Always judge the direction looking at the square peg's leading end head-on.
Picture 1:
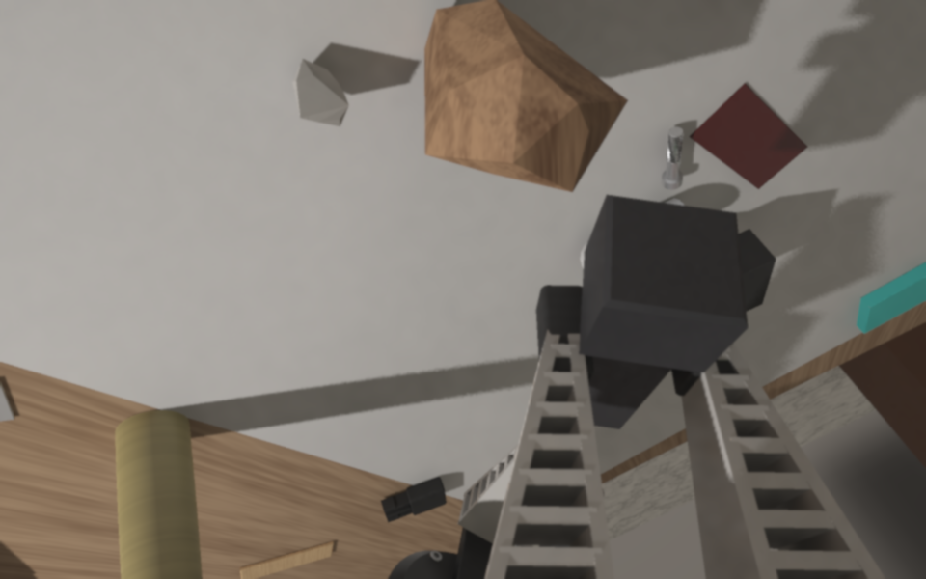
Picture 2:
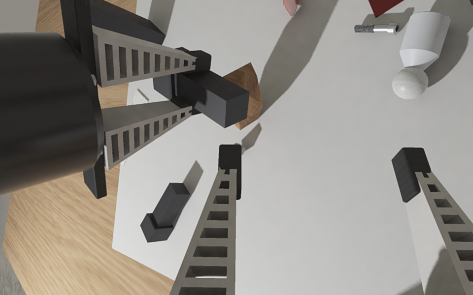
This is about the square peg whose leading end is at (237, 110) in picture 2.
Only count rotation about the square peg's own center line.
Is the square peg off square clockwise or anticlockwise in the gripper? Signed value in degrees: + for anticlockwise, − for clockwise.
8
